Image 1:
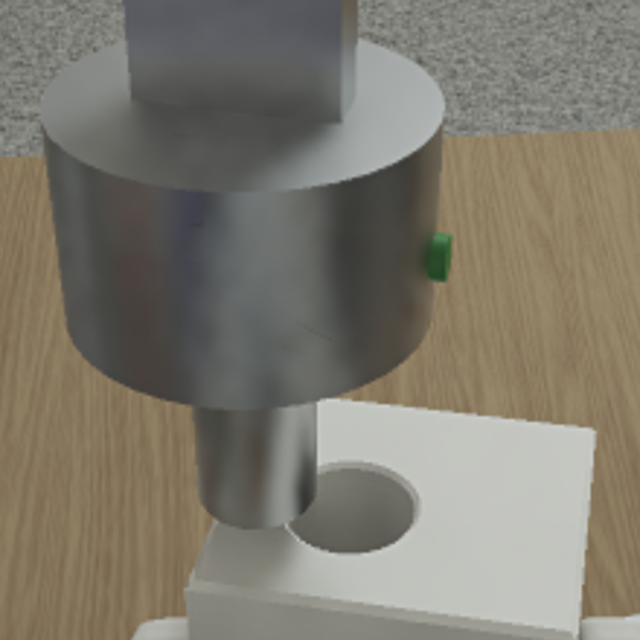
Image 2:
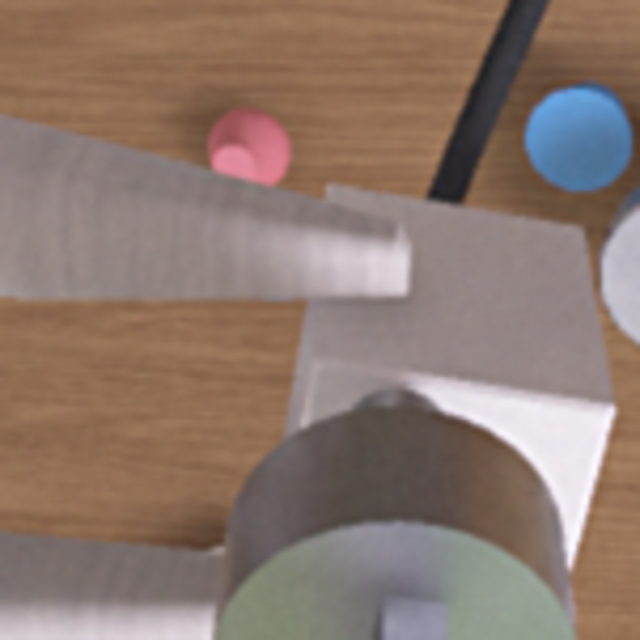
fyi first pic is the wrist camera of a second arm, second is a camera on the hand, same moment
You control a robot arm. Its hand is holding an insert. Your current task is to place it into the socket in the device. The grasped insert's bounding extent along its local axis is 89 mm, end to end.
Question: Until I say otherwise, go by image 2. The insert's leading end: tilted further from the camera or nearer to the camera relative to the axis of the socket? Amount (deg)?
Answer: Nearer, 1°
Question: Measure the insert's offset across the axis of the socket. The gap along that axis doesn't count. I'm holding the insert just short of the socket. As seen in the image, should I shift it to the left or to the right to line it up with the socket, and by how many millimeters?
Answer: To the right, 2.6 mm
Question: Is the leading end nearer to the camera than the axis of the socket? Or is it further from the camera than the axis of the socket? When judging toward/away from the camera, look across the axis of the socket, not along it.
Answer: Nearer
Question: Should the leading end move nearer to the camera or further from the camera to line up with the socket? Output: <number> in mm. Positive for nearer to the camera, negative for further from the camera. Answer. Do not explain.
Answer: -8.4
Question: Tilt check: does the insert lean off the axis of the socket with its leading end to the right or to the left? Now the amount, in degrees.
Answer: 0°
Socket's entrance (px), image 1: [350, 505]
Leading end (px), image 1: [257, 491]
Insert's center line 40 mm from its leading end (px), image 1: [243, 78]
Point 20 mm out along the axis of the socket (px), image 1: [349, 328]
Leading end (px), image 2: [396, 434]
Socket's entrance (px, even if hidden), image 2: [422, 487]
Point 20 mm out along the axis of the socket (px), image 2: [423, 600]
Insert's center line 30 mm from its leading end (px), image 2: [394, 616]
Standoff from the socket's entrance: 3.8 mm
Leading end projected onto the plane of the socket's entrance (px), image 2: [396, 414]
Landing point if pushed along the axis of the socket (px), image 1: [259, 523]
